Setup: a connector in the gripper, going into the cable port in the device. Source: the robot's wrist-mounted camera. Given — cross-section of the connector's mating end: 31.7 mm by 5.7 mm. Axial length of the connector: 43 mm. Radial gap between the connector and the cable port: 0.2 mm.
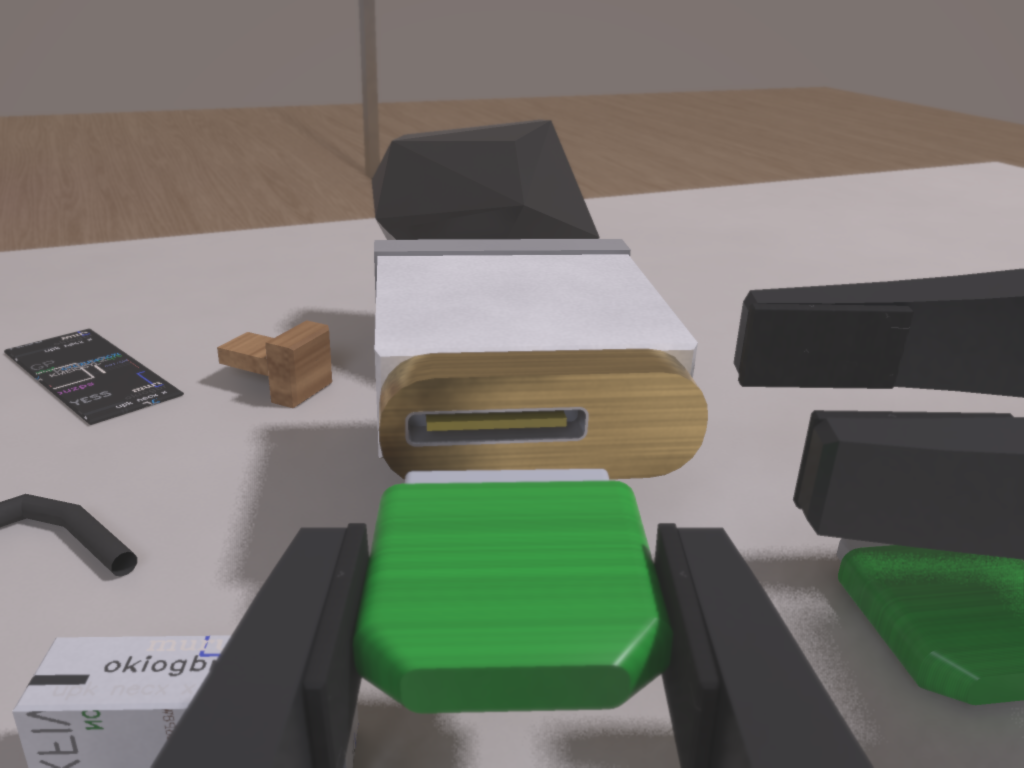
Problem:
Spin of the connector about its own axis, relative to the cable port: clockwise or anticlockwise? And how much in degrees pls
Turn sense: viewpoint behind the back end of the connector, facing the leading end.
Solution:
anticlockwise, 2 deg
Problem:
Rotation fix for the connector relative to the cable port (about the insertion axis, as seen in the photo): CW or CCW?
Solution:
CW
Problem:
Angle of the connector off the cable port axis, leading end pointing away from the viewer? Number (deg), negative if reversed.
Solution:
1
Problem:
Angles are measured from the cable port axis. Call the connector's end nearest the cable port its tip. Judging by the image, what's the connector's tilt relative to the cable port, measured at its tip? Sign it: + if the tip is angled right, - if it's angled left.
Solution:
5°
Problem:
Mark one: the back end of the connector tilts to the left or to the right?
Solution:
left
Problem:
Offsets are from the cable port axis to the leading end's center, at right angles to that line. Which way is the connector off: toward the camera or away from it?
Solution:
Toward the camera, 1 mm.
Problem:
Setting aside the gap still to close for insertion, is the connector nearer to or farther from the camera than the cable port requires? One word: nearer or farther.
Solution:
nearer
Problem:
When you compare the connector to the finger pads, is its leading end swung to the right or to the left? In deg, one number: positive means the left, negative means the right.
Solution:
2
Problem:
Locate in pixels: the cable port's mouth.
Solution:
(497, 426)
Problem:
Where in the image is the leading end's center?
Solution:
(507, 484)
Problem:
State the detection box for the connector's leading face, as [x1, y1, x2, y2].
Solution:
[405, 467, 608, 501]
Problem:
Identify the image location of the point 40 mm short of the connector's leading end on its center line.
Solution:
(514, 669)
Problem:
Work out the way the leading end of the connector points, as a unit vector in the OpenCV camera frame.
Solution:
[-0.03, -0.44, 0.90]
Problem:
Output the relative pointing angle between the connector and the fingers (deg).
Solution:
2 deg
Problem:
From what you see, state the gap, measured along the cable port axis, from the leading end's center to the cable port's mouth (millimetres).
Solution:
21 mm
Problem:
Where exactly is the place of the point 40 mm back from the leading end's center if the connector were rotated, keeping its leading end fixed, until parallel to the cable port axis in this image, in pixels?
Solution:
(548, 669)
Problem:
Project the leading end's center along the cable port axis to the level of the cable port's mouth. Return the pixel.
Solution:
(492, 420)
